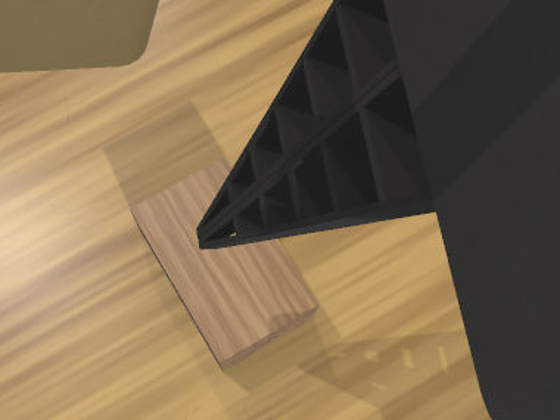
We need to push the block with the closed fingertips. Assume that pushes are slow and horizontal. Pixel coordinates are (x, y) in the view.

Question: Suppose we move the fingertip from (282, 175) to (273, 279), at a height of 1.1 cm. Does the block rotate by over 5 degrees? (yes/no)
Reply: yes
